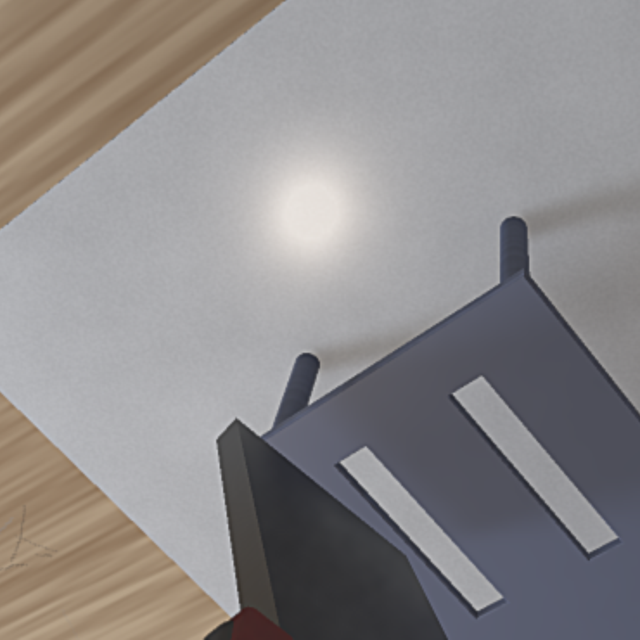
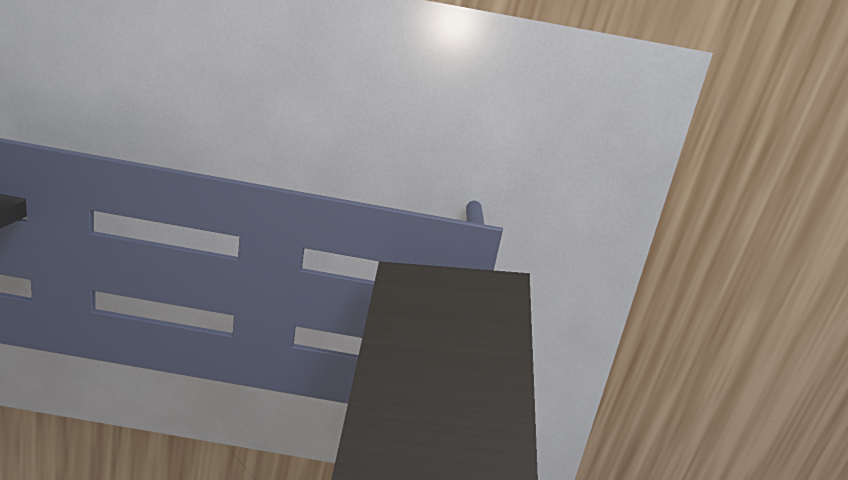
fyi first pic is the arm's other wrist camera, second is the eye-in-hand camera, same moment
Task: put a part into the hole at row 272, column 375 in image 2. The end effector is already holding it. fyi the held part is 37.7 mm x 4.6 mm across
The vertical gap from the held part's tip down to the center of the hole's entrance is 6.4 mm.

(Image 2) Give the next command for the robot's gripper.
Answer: Swing the part's back end 23° toward the viewer, pivoting on its leading end. Twist it 7° clockwise, as seen from its back end. Shift the part 19.9 mm to the left and 6.2 mm away from the viewer. Then slide it straight in.
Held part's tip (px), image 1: (313, 498)
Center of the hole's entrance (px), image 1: (423, 536)
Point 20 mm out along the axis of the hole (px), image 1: (414, 624)
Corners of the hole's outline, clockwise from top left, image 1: (335, 465), (365, 447), (507, 603), (477, 618)
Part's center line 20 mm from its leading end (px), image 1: (333, 555)
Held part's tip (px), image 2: (453, 273)
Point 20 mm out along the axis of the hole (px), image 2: (364, 306)
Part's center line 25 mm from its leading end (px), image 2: (446, 353)
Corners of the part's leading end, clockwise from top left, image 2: (379, 260), (529, 272), (527, 285), (379, 273)
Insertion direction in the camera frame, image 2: [0.05, -0.34, 0.94]
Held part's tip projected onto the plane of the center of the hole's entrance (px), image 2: (453, 263)
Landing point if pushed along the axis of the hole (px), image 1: (320, 474)
